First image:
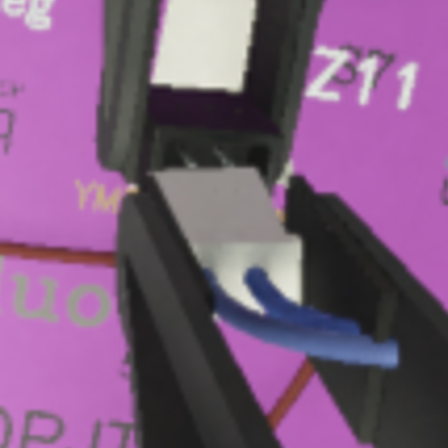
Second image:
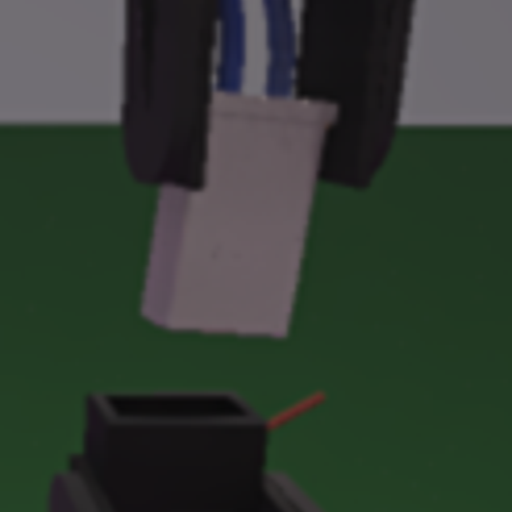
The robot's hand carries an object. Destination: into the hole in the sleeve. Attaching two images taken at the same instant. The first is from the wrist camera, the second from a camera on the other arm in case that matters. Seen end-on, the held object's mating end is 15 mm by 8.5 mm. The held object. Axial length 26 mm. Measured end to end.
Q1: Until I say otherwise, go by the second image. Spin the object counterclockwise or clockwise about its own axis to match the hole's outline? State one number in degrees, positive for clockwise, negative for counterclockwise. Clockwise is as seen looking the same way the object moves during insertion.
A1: 8.5

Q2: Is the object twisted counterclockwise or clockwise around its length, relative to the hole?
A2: counterclockwise

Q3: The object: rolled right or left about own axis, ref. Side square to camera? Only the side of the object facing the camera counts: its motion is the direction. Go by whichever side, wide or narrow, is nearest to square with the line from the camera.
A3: right

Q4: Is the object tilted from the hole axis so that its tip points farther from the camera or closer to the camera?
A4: closer

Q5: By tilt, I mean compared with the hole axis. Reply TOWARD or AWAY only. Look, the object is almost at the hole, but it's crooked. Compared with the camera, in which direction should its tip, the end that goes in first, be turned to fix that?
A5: AWAY

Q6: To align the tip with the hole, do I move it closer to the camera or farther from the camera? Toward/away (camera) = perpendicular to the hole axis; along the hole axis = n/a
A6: closer

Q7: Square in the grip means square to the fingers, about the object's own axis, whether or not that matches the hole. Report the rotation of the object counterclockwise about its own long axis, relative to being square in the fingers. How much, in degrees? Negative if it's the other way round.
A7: 4.2

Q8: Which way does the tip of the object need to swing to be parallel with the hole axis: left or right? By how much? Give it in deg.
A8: right, 4.9 degrees

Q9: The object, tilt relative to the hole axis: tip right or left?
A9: left
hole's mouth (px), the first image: (214, 170)
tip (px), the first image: (201, 197)
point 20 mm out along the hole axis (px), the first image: (250, 221)
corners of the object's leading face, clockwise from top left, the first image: (146, 170), (257, 166), (256, 223), (147, 227)
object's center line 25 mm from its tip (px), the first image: (227, 273)
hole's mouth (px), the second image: (174, 405)
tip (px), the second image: (212, 326)
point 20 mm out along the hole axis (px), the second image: (188, 237)
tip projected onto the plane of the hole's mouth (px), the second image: (205, 403)
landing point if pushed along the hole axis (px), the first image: (187, 174)

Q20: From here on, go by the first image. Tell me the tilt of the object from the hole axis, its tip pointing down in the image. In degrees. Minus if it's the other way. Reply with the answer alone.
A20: -1.0
